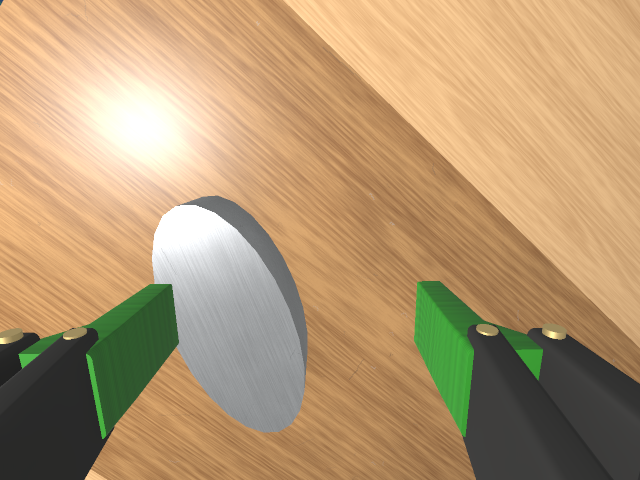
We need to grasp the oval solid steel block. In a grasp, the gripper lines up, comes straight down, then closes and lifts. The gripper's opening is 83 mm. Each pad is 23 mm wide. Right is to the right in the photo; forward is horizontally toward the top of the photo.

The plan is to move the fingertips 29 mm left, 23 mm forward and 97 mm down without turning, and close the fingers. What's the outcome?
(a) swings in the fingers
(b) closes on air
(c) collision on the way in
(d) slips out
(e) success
c

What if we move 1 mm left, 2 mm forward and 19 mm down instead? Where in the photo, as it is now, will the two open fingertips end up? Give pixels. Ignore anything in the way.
[190, 288] and [399, 286]

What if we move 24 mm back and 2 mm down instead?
[184, 371] and [409, 370]
